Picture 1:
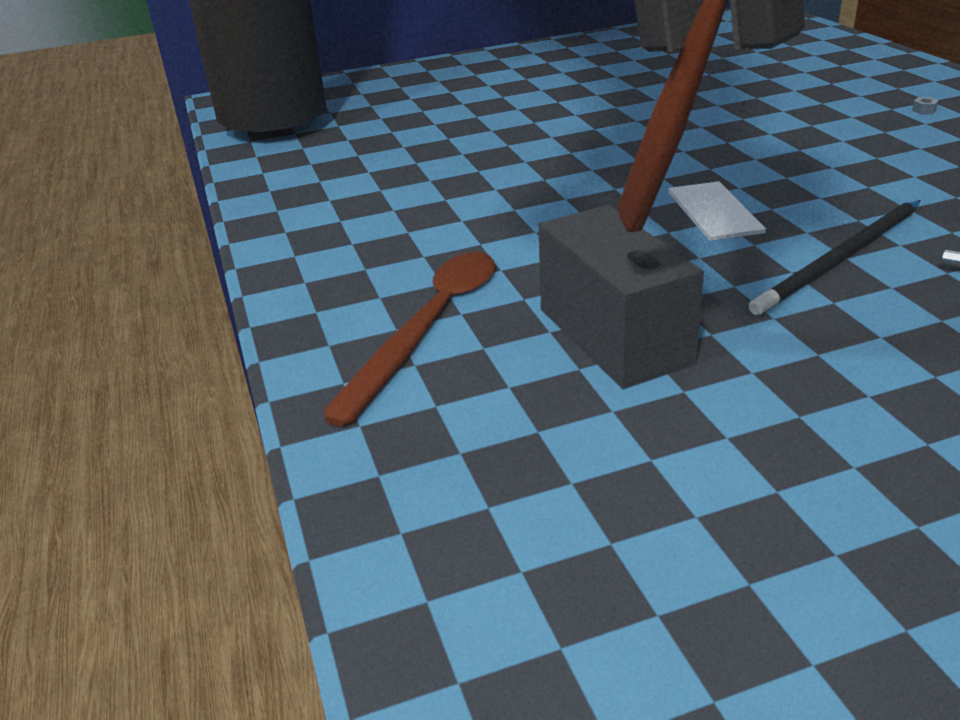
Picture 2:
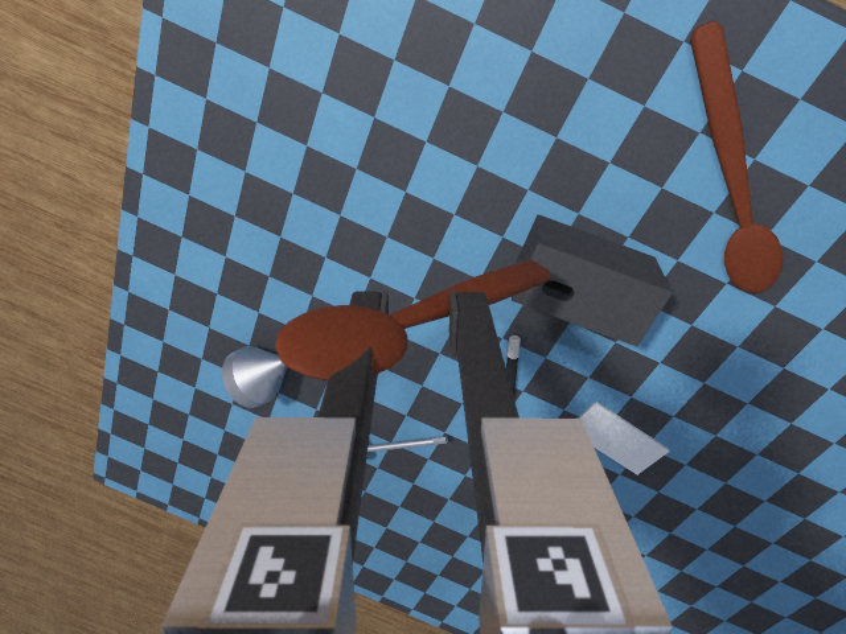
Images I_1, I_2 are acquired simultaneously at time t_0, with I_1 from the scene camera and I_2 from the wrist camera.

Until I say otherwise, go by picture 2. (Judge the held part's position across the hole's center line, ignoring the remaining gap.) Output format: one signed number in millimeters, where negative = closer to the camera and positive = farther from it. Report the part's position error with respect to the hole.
-25.7
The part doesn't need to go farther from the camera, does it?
Yes, it does.
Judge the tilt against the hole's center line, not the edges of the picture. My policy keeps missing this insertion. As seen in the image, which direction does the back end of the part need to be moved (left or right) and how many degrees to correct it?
Right, 24 degrees
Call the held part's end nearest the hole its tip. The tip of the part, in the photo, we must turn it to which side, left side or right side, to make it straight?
left
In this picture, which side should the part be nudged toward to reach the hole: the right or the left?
It should be nudged toward the right.
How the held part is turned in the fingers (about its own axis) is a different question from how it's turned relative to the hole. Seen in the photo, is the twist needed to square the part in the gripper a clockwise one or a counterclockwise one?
It's a counterclockwise twist.
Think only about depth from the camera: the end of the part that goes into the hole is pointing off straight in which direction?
Away from the camera
